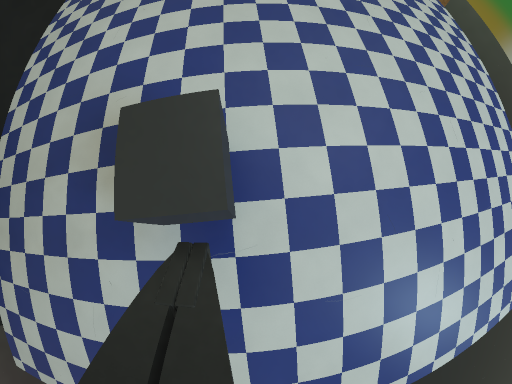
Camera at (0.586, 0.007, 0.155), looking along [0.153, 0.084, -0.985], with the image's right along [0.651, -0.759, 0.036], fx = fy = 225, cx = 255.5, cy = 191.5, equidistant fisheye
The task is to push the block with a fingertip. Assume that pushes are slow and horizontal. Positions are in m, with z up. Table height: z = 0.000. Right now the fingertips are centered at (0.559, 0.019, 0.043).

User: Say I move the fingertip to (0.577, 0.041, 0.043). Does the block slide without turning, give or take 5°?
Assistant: Yes

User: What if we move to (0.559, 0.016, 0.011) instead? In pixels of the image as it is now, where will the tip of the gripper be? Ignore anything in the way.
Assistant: (210, 252)

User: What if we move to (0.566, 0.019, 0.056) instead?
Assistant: (198, 245)

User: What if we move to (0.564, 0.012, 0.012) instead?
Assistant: (217, 250)

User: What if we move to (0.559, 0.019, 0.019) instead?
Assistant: (204, 250)

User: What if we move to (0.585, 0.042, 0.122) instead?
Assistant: (110, 109)

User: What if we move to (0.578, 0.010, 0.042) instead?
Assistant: (232, 237)
